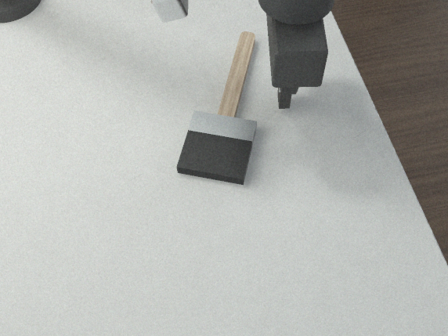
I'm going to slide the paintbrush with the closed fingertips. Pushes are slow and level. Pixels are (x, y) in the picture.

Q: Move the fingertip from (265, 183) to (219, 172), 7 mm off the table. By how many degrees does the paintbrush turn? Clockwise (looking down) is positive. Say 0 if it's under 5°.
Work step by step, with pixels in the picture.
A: In the picture, it goes mostly left.
The center of mass is at (225, 120).
The push's line passes below the center of mass.
Pushing left, below the center of mass, turns it clockwise.
Answer: 14
